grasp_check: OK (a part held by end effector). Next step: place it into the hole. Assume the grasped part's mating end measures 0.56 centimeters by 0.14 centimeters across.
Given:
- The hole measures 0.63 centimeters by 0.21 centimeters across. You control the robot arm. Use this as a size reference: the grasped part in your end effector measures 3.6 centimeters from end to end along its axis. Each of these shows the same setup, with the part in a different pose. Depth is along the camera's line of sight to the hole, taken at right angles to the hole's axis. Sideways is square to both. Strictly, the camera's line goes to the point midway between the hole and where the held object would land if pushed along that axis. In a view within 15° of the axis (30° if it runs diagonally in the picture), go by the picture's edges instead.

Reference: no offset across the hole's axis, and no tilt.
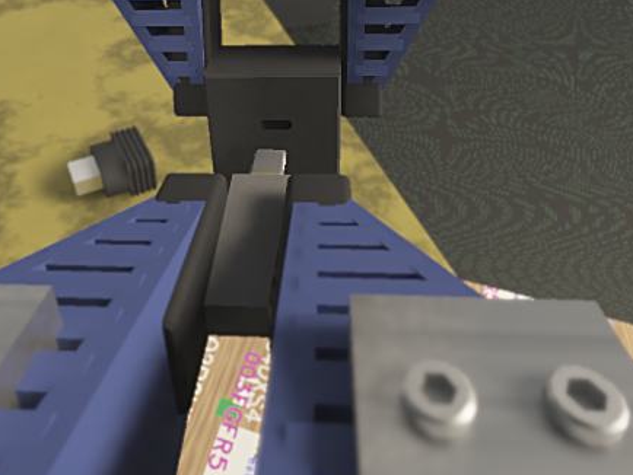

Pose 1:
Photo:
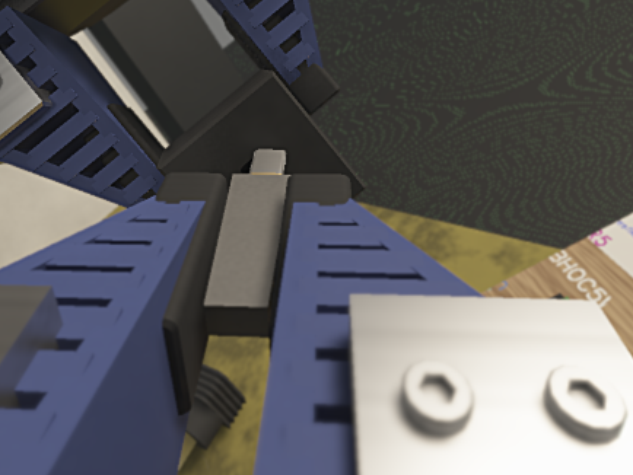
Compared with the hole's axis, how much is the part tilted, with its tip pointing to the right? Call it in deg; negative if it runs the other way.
13
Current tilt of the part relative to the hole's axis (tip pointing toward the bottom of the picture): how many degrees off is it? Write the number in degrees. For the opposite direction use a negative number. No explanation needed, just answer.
-19
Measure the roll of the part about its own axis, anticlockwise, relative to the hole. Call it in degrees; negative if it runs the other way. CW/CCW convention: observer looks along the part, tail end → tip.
-37

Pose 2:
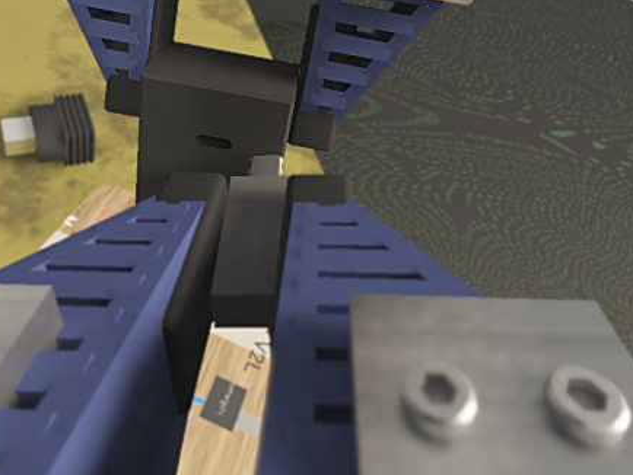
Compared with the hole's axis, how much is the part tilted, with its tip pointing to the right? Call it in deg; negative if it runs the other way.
-1
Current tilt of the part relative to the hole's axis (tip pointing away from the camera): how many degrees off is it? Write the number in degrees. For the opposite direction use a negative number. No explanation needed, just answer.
5
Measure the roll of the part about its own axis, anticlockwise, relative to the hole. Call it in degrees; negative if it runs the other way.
11

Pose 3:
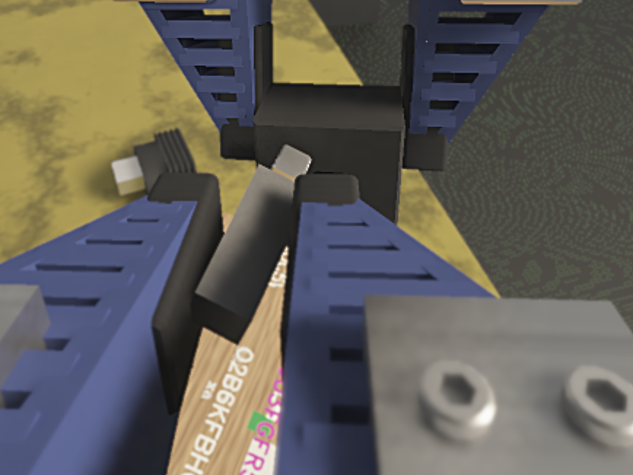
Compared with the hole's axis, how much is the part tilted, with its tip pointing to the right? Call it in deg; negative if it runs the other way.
6
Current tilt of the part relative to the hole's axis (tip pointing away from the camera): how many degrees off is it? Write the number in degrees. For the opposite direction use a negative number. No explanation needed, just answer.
-1
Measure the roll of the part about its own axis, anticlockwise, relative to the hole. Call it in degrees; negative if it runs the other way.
-25

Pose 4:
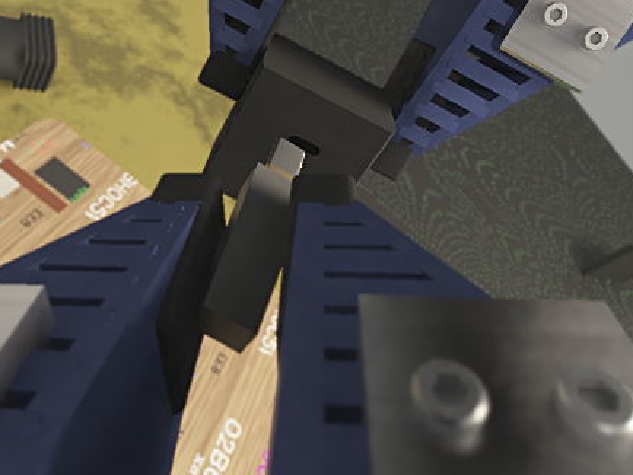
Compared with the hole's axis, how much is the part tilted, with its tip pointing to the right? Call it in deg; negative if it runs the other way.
8
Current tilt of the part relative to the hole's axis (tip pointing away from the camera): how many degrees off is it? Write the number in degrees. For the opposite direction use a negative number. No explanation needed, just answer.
-6
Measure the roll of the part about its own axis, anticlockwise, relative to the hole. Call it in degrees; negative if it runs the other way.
-1

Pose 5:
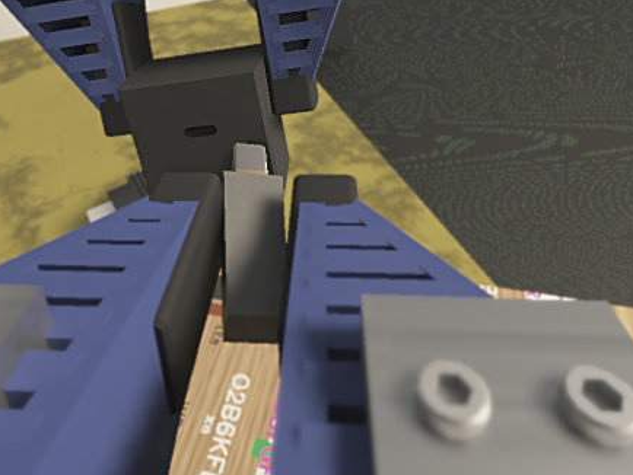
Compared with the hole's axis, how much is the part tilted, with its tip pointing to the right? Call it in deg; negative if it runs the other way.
-11
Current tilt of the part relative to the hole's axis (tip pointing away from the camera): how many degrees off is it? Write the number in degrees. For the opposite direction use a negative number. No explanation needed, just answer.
-2
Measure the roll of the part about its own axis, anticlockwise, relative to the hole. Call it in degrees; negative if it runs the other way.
-20

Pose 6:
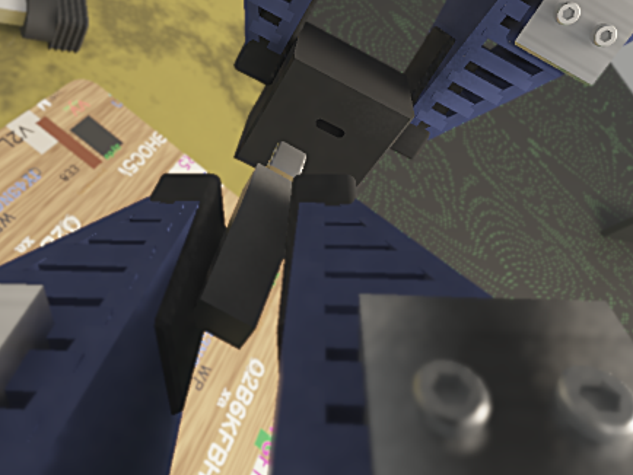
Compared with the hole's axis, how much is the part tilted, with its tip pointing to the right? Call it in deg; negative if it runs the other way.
6
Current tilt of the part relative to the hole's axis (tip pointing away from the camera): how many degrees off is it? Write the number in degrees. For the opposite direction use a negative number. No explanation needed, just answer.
2
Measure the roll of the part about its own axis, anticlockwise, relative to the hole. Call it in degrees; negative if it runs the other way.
1

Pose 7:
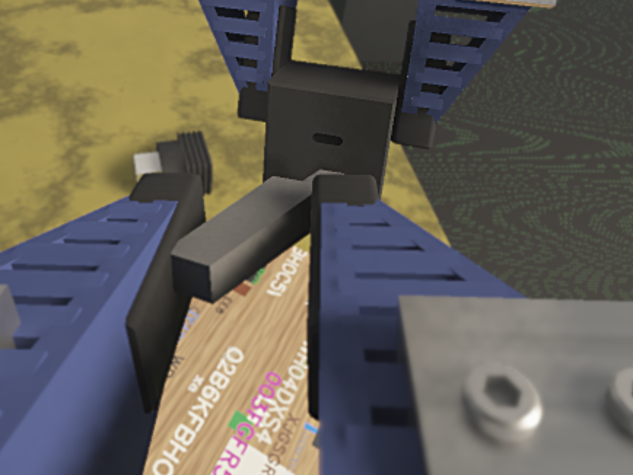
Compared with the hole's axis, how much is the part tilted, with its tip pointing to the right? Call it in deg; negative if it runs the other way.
18
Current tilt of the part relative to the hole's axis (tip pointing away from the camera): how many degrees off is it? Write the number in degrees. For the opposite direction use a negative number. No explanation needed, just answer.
1
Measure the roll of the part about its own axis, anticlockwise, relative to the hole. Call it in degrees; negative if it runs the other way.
9
